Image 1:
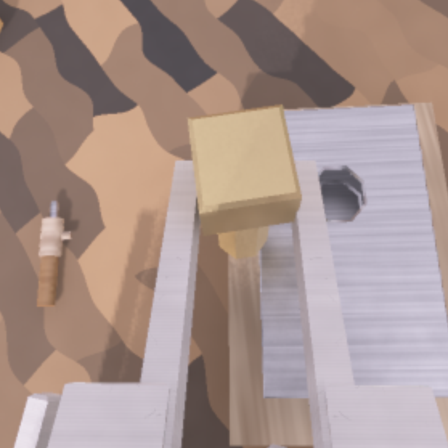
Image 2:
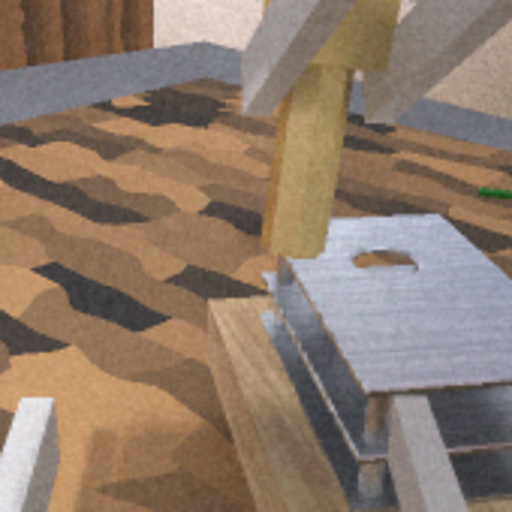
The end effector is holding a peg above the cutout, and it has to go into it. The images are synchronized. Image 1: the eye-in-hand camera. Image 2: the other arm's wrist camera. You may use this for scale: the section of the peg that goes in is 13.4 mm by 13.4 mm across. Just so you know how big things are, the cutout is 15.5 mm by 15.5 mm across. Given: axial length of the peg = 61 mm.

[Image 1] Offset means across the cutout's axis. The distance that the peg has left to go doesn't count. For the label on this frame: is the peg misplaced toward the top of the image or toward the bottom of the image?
Bottom
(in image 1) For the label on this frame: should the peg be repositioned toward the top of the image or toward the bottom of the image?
Top
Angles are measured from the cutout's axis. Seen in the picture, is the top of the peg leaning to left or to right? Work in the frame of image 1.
right
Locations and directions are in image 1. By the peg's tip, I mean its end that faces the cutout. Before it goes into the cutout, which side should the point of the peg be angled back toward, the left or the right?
It should be angled back toward the right.
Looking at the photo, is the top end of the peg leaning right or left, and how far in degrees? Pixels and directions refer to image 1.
Right, 5.4°
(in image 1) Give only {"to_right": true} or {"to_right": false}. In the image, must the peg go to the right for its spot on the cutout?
{"to_right": true}
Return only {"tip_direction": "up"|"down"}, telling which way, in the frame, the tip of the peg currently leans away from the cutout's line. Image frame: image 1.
{"tip_direction": "down"}
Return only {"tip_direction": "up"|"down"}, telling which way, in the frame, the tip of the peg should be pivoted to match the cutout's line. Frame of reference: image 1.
{"tip_direction": "up"}
